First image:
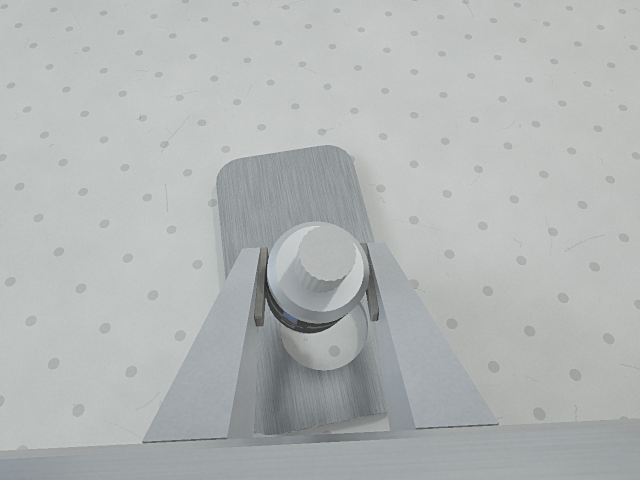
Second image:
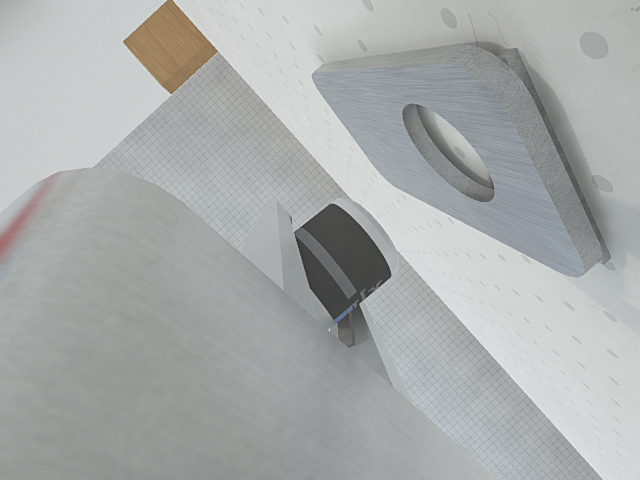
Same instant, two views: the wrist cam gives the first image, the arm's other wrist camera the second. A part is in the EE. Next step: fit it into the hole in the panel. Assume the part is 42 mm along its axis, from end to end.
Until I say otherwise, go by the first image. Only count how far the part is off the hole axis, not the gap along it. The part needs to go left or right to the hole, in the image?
Right

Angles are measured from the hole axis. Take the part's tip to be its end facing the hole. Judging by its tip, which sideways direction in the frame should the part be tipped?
Right

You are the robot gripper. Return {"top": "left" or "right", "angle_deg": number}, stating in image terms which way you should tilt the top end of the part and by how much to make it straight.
{"top": "left", "angle_deg": 8}

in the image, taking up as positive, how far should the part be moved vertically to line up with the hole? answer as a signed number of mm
-3.2 mm

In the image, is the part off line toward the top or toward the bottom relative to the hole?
Toward the top

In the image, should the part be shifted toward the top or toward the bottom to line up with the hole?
Toward the bottom

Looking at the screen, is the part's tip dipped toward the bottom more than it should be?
No

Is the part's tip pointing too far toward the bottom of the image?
No
